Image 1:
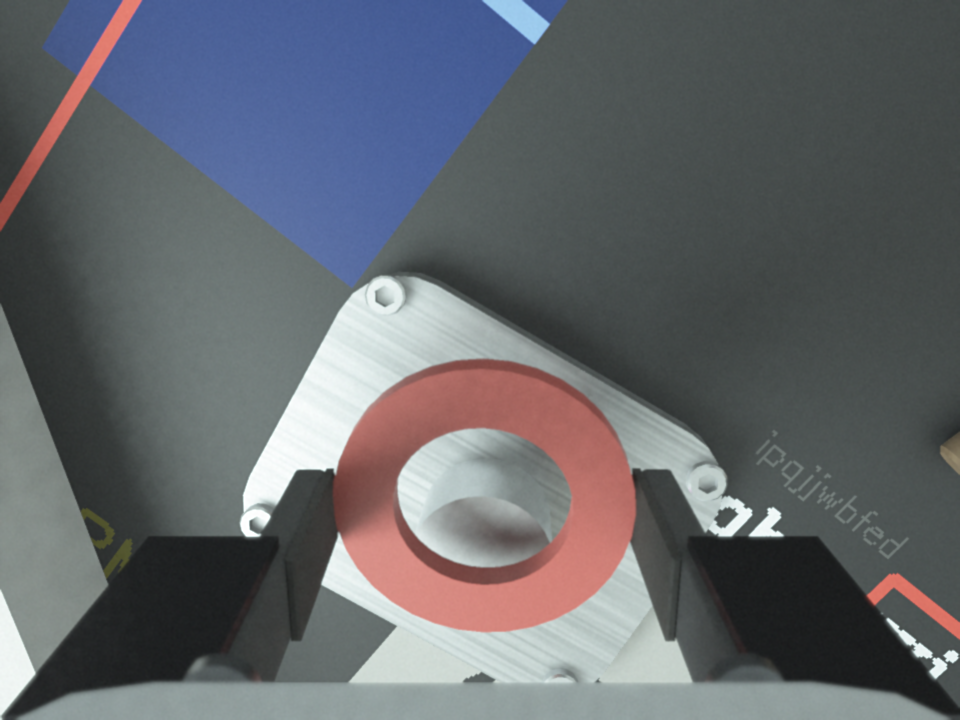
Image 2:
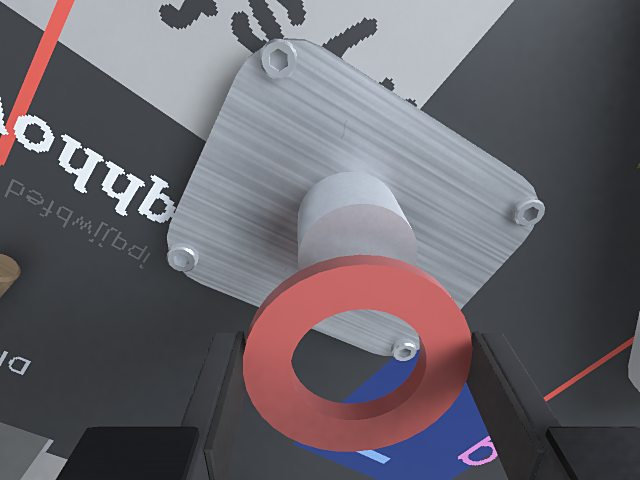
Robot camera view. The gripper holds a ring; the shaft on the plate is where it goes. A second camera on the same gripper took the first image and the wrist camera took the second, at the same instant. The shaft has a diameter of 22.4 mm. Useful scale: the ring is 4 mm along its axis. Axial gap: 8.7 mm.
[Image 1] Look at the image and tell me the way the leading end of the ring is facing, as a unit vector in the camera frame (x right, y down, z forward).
[0.06, -0.35, 0.93]
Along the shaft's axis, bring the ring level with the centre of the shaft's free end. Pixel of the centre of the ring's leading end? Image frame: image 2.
(350, 322)
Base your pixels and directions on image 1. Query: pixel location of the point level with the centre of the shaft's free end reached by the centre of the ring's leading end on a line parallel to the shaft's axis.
(487, 470)
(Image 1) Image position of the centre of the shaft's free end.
(481, 563)
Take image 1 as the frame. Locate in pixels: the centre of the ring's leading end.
(484, 494)
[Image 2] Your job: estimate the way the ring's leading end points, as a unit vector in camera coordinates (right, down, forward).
[-0.06, -0.38, 0.93]
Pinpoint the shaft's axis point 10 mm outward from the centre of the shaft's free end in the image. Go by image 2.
(366, 291)
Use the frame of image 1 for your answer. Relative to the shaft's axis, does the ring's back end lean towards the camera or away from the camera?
Away
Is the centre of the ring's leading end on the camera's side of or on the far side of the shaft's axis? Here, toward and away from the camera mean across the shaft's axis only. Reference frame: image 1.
Camera's side
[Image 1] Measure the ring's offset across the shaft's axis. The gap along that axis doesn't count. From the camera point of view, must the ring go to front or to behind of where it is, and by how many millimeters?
To behind, 15.3 mm
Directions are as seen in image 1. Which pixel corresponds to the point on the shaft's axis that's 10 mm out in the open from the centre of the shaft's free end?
(477, 598)
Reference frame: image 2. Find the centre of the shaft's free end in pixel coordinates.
(358, 258)
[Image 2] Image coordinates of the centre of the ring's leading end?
(355, 353)
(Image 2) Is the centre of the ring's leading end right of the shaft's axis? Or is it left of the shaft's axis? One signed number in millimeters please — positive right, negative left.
-4.1
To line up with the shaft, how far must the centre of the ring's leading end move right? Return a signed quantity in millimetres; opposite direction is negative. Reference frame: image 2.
4.1
